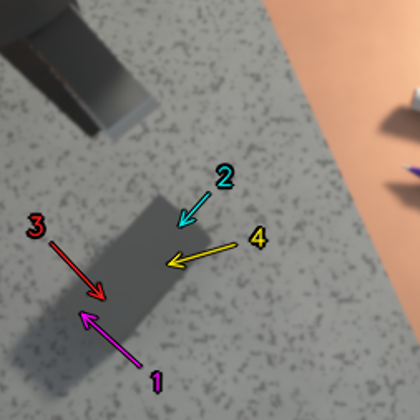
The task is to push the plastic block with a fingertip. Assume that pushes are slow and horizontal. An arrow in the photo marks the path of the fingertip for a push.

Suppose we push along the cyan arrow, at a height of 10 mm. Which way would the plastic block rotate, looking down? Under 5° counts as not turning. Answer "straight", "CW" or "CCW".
straight
